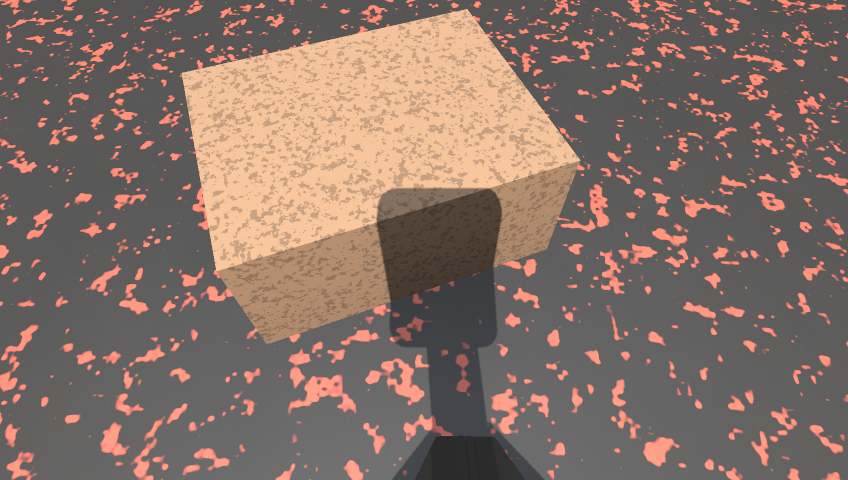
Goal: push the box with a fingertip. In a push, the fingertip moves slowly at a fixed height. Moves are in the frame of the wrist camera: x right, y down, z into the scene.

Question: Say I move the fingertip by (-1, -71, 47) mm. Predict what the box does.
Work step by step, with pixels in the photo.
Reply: The push goes from (464, 442) to (449, 180).
In the photo, it goes mostly up.
The center of mass is at (373, 165). Projected to the push's height, it's at (376, 191).
The push's line passes right of the center of mass.
Pushing up, right of the center of mass, turns it counterclockwise.
Answer: It slides, and turns counterclockwise by about 25° (seen from above).
